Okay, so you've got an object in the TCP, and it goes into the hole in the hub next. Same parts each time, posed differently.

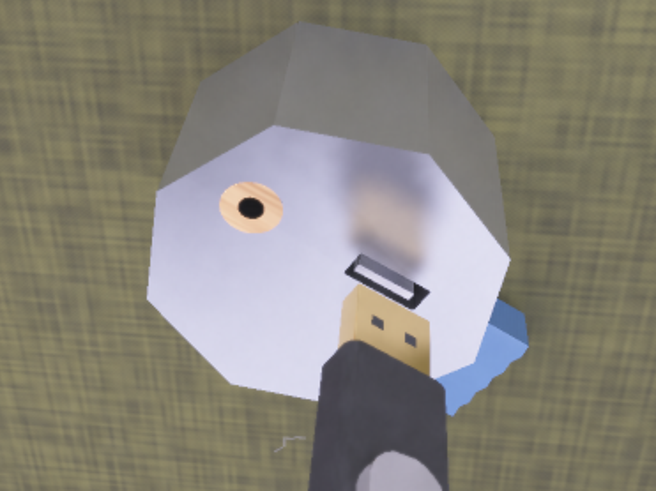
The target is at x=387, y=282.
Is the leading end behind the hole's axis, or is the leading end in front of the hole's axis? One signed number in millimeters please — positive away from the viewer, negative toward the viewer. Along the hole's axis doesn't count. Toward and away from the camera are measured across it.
0
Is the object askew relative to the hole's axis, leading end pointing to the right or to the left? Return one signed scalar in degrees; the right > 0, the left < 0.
0
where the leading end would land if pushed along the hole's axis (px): x=387, y=282

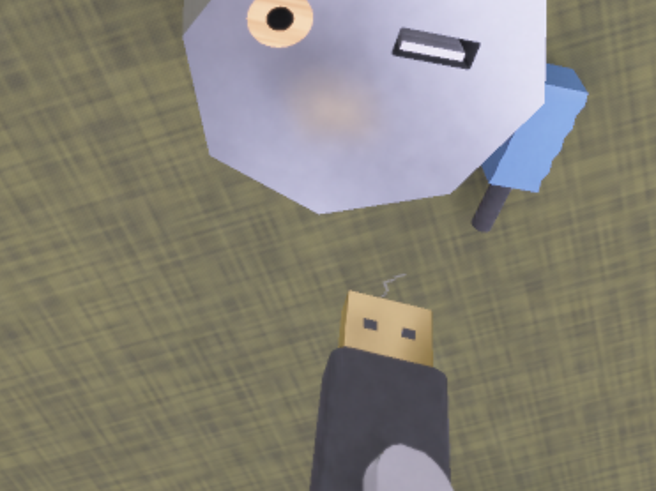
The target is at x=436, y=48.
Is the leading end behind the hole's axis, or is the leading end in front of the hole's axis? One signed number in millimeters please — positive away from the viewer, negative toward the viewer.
26
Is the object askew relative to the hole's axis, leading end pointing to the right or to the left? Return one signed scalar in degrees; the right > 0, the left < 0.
10
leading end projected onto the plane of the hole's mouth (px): x=364, y=211

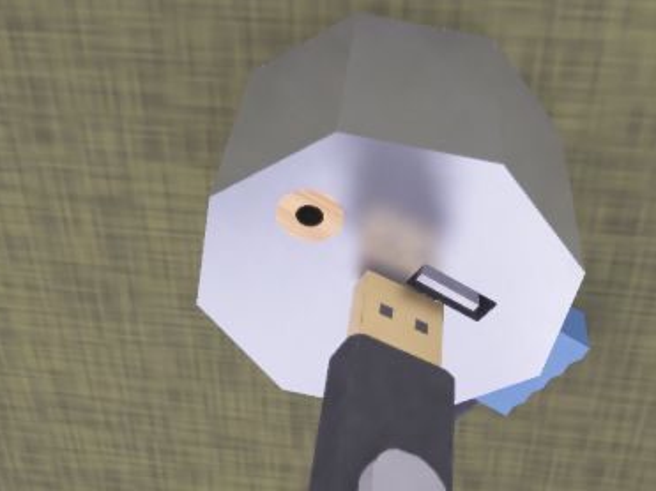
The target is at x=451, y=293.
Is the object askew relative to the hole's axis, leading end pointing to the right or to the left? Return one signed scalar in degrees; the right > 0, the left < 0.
2
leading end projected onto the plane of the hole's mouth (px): x=399, y=289

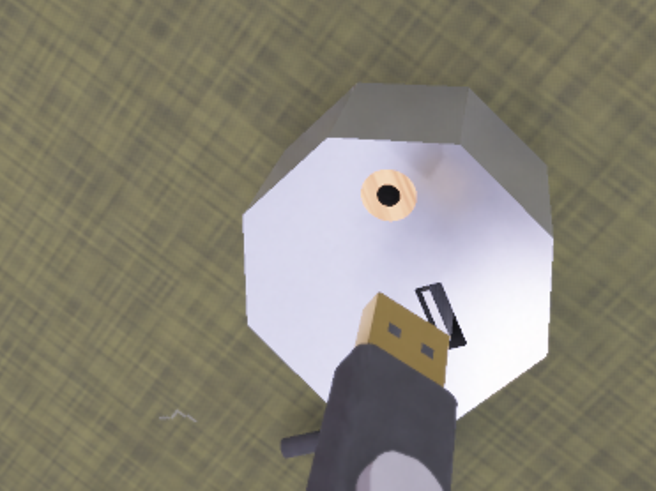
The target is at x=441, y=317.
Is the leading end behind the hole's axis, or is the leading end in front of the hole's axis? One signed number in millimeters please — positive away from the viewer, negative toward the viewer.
-12
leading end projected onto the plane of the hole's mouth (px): x=421, y=248

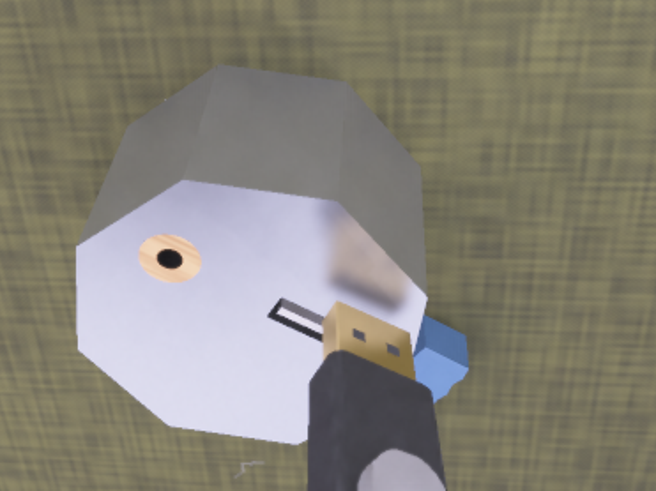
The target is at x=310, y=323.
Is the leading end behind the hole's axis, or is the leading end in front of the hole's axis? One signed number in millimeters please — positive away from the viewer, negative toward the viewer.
-4
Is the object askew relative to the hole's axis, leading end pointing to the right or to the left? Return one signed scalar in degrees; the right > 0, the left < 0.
-3
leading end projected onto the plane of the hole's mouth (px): x=366, y=310
